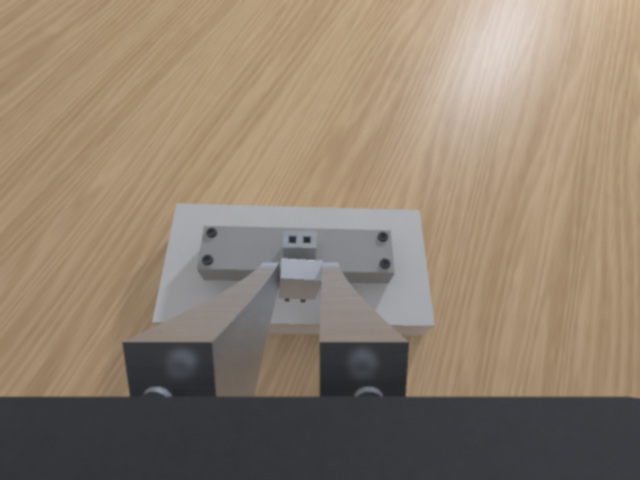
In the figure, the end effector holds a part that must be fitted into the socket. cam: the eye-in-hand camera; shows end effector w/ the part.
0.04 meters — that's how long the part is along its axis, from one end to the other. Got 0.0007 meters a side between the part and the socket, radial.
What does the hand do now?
Swing the part's top 5 degrees left, pivoting on its tip. Shift the part 3.3 mm right and 35.3 mm farther from the camera. Then guide it straight in.
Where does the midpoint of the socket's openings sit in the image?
(299, 239)
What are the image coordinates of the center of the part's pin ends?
(294, 299)
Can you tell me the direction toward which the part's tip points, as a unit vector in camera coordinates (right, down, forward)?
[-0.14, 0.44, 0.89]
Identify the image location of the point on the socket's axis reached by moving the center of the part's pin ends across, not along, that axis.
(299, 236)
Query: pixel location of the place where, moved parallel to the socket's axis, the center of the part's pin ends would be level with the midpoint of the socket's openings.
(294, 301)
